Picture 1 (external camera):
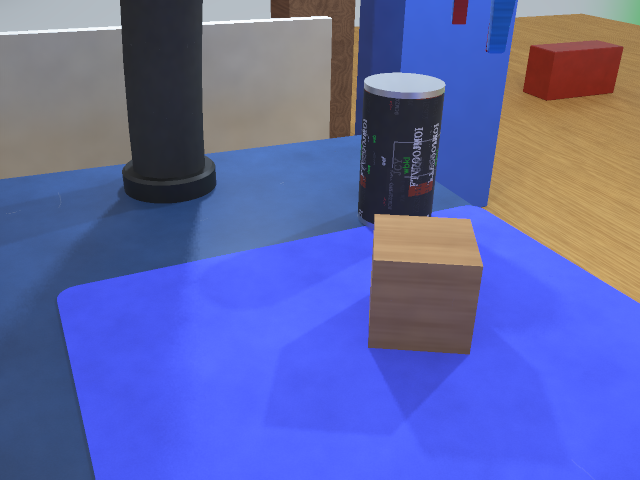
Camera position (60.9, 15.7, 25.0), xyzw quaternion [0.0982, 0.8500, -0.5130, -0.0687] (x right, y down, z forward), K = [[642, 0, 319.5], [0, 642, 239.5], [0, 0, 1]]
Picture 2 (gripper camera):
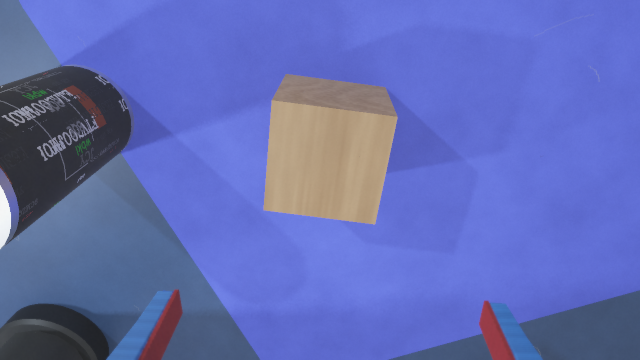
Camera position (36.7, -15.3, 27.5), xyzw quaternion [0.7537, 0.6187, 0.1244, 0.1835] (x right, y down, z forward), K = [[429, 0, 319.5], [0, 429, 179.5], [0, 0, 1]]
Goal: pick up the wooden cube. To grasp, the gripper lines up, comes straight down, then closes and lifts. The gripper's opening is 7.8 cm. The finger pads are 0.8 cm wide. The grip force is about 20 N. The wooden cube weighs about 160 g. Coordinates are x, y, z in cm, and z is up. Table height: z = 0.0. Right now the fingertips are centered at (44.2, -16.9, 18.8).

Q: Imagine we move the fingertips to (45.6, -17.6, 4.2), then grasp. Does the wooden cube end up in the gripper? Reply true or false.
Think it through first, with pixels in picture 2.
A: Open fingertips: (260, 149) and (394, 152)
Their height above the table: 4.2 cm
Way in: clear.
The fingers overlap it by 2.2 cm from their tips.
Width at the pads: 6.4 cm
Once gripped, the pads press on it about 5° from head-on.
Weight: about 160 g
Center of mass: (328, 144), 0.1 cm horizontally from the middle of where it's gripped
The pads can hold that.
Answer: true
